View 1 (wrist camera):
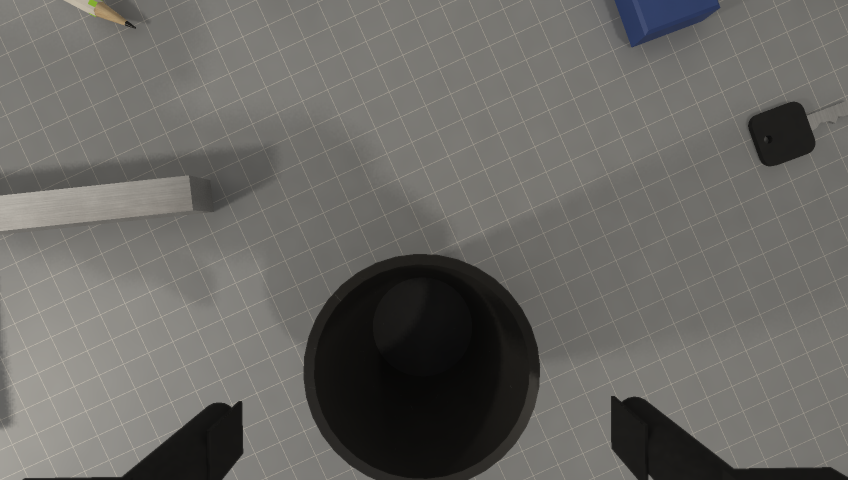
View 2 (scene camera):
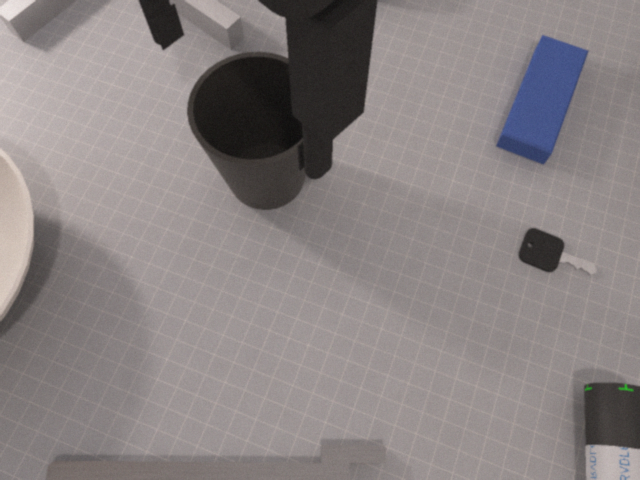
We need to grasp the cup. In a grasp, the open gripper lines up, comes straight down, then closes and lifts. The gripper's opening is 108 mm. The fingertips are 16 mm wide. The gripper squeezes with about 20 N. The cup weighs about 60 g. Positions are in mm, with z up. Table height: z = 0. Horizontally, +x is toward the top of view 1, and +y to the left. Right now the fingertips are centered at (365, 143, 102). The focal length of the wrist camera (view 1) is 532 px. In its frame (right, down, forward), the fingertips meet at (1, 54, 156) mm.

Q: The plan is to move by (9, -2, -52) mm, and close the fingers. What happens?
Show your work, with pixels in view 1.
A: Open fingertips: (293, 354) and (569, 350)
Their height above the table: 50 mm
Way in: clear.
The fingers overlap it by 34 mm from their tips.
Width at the pads: 74 mm
Once gripped, the pads press on it head-on.
Weight: about 60 g
Center of mass: (422, 342), 2 mm horizontally from the middle of where it's gripped
The pads can hold that.
Answer: It's held firmly, and lifts cleanly.

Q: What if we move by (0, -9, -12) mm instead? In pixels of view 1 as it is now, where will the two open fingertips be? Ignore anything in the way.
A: (284, 412) and (625, 407)

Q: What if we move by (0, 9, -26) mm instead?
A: (243, 398) and (557, 393)

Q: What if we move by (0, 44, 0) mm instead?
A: (92, 427) and (460, 422)

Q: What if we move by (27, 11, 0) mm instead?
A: (204, 335) and (573, 330)
